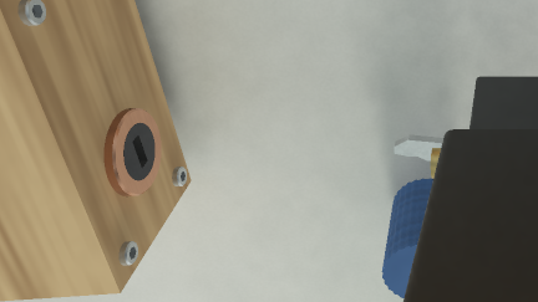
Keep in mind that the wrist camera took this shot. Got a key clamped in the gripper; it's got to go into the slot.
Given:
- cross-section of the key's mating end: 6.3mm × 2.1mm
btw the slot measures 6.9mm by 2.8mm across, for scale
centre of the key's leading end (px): (394, 147)
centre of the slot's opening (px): (140, 151)
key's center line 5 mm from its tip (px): (417, 149)
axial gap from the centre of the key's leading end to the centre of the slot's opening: 53.1 mm
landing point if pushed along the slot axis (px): (151, 160)
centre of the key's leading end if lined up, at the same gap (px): (391, 138)
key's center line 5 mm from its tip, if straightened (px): (417, 146)
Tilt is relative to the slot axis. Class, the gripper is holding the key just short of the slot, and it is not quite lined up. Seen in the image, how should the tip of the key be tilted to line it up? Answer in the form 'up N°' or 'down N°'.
down 9°
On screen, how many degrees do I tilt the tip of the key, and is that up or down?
9°, down
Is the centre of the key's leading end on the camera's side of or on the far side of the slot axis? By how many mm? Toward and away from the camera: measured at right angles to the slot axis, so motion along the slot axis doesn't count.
far side, 4.8 mm
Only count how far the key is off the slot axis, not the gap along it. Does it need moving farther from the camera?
No.
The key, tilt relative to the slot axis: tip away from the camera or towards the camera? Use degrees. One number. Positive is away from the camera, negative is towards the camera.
-3
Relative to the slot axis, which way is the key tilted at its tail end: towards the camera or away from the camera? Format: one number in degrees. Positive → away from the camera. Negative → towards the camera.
+3
